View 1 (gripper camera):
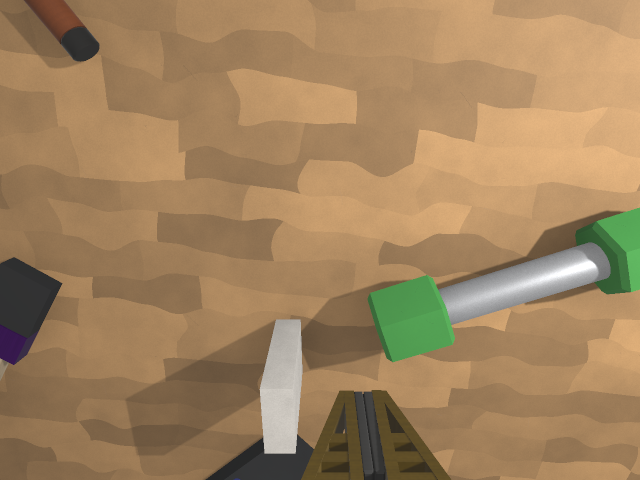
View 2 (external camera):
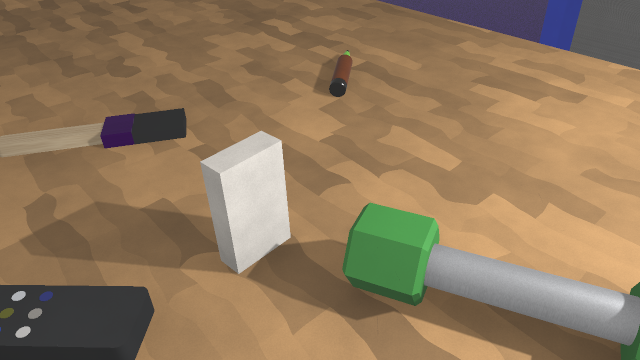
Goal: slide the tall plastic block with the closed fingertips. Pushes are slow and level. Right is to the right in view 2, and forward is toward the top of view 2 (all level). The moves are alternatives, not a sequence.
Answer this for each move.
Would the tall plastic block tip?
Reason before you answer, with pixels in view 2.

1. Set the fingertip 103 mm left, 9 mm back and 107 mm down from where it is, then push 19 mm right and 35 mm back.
Center of mass: [249, 203]
Path: [227, 153] to [250, 184]
The push is 57 mm up, and the edge of the base is 10 mm past the center of mass.
Tipping takes table friction over about 0.2, and most tables have more.
Answer: Yes

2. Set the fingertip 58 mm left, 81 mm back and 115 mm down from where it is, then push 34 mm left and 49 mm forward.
Center of mass: [249, 203]
Path: [292, 236] to [240, 183]
The push is 48 mm up, and the edge of the base is 10 mm past the center of mass.
Tipping takes table friction over about 0.2, and most tables have more.
Answer: Yes
